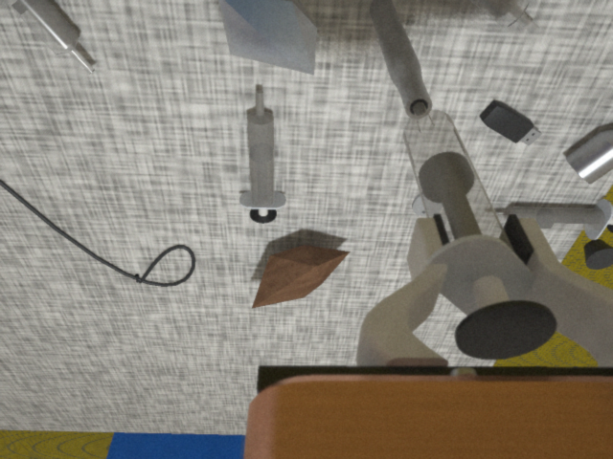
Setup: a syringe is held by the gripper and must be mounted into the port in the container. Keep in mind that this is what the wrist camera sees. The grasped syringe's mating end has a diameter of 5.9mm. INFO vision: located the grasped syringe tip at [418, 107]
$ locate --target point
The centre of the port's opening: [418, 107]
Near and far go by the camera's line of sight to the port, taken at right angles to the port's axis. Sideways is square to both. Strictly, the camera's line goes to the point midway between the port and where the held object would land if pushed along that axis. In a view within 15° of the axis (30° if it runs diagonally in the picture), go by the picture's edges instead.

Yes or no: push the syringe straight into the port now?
Yes. It's lined up and straight, so push it straight in.

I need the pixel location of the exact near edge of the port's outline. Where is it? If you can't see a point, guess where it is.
[416, 99]

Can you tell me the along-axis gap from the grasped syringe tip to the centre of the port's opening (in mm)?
0 mm

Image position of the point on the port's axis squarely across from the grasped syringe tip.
[418, 107]

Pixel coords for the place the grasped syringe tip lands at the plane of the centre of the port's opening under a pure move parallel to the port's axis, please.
[418, 107]
